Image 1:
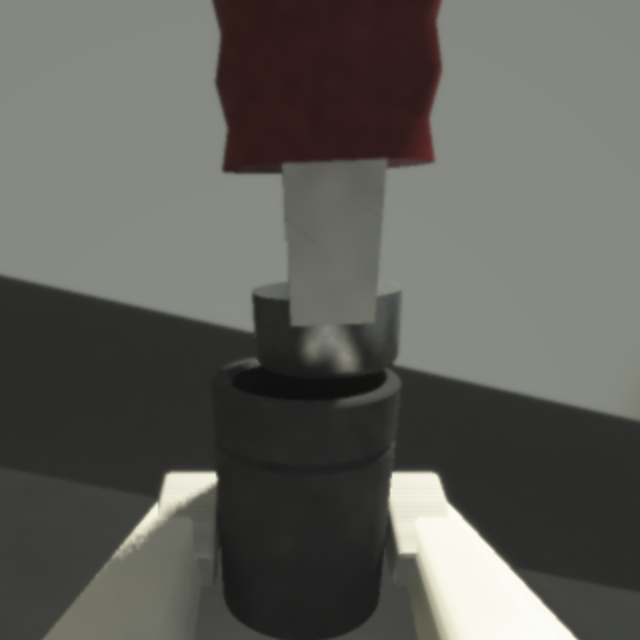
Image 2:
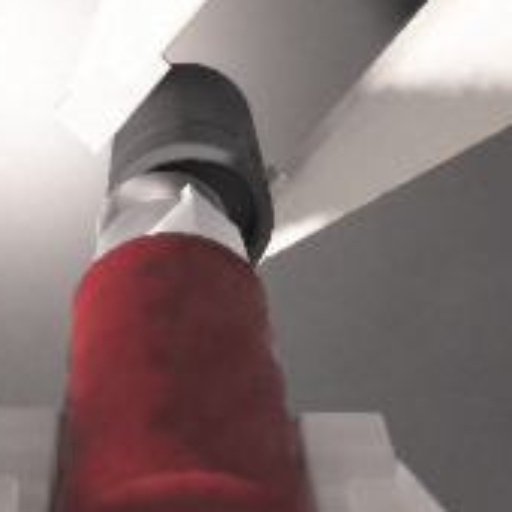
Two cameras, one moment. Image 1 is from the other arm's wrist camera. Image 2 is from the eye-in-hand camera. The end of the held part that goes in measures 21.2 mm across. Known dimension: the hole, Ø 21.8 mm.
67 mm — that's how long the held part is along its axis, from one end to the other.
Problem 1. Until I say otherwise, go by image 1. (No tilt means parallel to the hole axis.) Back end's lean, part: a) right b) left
b
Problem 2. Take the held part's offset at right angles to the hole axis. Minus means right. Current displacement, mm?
-3 mm
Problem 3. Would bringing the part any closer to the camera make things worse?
No
